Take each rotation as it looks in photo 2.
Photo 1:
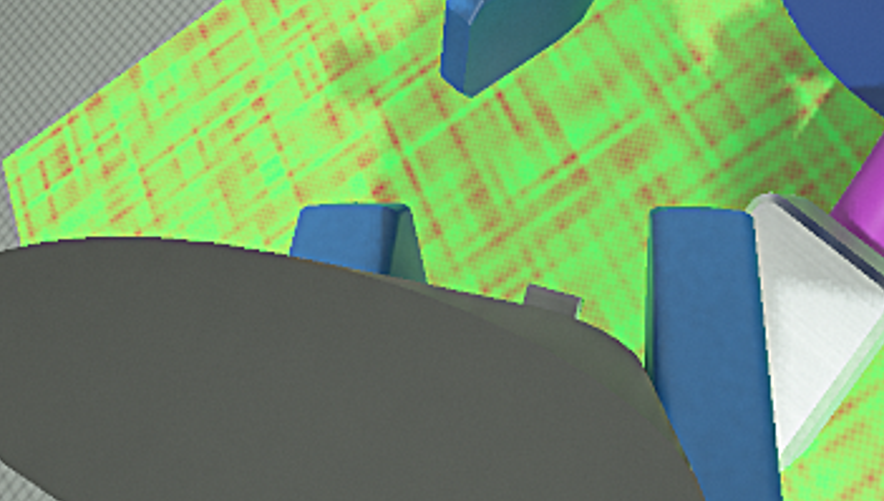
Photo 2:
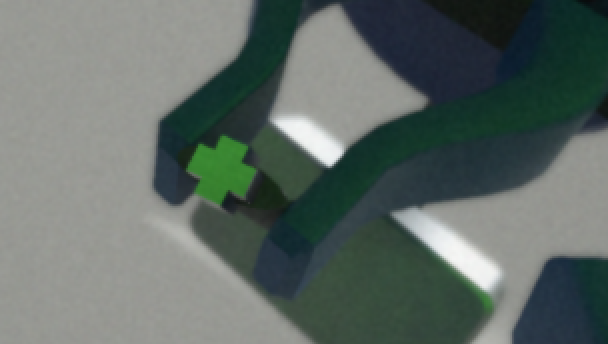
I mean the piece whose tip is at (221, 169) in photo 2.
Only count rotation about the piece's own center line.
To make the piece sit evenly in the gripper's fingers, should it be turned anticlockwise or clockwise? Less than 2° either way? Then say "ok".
Clockwise

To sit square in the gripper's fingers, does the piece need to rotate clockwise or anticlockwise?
Clockwise
